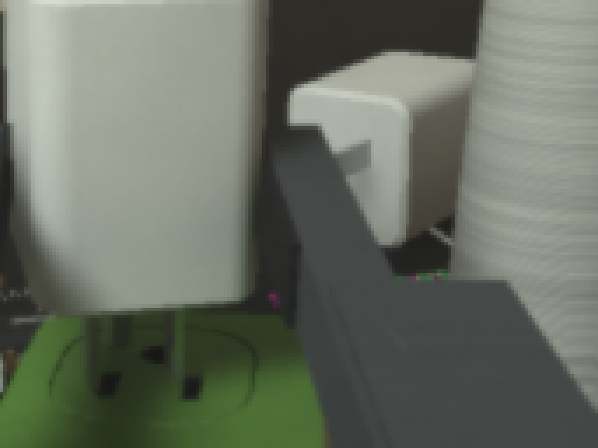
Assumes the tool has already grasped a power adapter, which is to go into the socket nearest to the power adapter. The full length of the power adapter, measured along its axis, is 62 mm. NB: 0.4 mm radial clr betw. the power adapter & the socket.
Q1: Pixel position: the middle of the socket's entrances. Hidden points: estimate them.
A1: [154, 371]
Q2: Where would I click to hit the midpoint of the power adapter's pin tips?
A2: [125, 361]
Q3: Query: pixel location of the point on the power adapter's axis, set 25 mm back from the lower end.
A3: [126, 211]
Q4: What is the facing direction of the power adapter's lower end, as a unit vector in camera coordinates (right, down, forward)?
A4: [0.00, 0.94, 0.35]
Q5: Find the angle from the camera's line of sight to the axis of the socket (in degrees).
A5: 64°
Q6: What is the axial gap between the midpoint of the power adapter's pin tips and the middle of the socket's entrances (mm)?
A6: 1.3 mm
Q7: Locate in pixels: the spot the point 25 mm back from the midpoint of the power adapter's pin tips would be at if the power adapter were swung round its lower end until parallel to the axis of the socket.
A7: [120, 208]
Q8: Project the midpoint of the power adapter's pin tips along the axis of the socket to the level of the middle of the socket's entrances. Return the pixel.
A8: [125, 369]
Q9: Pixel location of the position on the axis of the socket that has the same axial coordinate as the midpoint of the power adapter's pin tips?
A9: [154, 363]
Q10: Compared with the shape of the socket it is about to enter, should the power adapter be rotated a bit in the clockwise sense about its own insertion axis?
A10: Yes
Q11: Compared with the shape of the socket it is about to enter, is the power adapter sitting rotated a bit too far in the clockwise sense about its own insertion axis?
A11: No
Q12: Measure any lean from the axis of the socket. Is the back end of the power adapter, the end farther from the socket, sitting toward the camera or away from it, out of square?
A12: Toward the camera
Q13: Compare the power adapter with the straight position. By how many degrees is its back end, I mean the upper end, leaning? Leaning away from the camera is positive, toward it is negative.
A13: -3°
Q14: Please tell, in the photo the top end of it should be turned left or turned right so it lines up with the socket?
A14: left
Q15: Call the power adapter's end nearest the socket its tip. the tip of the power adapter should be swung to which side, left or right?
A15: right
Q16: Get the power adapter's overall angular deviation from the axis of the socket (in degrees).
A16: 4°
